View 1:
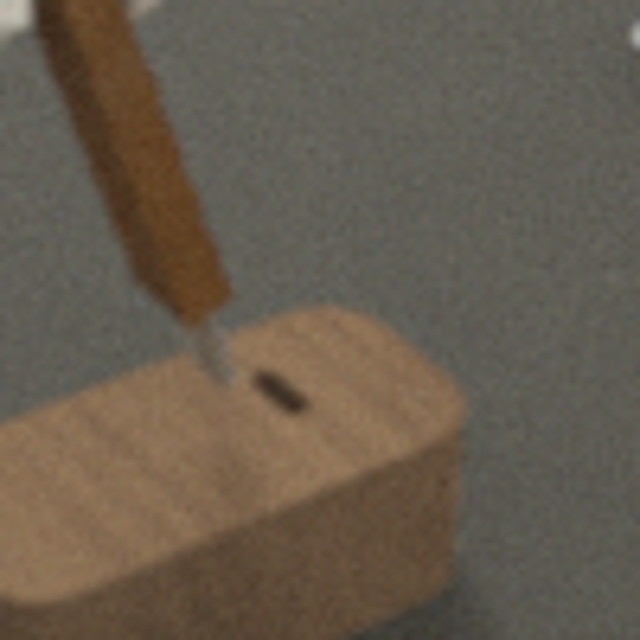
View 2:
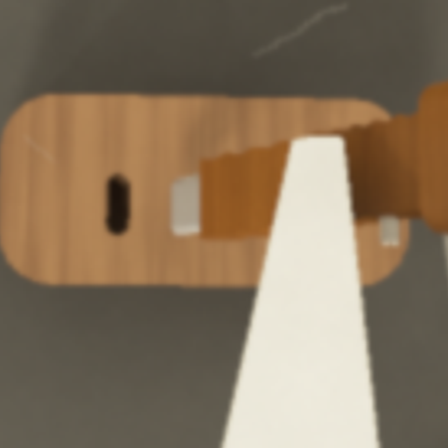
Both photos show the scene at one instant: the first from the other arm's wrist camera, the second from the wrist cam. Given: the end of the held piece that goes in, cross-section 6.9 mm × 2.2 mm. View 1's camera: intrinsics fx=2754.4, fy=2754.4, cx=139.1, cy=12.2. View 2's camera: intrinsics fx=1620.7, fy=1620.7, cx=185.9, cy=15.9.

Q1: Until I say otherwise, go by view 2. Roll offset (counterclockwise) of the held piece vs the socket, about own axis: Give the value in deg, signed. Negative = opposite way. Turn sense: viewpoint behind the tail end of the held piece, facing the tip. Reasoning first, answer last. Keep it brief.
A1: Across its tip, its midline runs from (178, 234) to (178, 179)
Matched to the socket, that would run from (178, 234) to (178, 179)
So it's rolled about 0°
Final answer: 0
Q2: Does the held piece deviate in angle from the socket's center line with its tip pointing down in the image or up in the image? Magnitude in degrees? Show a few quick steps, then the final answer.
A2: Tip at (178, 206)
50 mm back along its center line: (401, 168)
If it were straight, that would be at (232, 183)
The difference has a component of 17.6 px up in the image
At about 10.51 px/mm, that's 17.6 / 10.51 = 1.7 mm
Its tail end leans asin(1.7 / 50) = 2° that way, so its tip points down in the image
Final answer: Down, 2°
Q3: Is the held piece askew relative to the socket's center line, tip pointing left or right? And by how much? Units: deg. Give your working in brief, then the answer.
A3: Tip at (178, 206)
50 mm back along its center line: (401, 168)
If it were straight, that would be at (232, 183)
The difference has a component of 174.7 px right
At about 10.33 px/mm, that's 174.7 / 10.33 = 16.9 mm
Its tail end leans asin(16.9 / 50) = 20° that way, so its tip points left
Final answer: Left, 20°
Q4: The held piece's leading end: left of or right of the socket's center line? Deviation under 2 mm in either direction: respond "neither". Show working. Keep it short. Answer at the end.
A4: Tip at (178, 206), socket at (117, 204)
Gap along the axis ≈ 5.5 mm
Pushed straight in, it lands at (174, 208)
Its miss has a component of 56.5 px right
Scale that way ≈ 7.83 px/mm
Offset = 56.5 / 7.83 = 7.2 mm
Final answer: Right
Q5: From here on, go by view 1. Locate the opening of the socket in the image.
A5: (279, 392)
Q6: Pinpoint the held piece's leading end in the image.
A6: (214, 367)
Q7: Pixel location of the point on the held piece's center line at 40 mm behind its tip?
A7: (95, 59)
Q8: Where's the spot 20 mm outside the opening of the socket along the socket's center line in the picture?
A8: (284, 214)
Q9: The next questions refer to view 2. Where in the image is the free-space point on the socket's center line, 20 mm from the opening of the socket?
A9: (129, 196)
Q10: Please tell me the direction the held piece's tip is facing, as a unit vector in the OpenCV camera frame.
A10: [-0.44, 0.18, 0.88]
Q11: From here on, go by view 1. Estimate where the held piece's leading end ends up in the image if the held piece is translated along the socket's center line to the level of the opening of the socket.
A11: (213, 415)
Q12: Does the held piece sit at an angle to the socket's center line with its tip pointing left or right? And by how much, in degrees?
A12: Right, 15°
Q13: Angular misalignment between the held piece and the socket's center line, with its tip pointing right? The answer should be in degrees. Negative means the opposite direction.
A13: 15
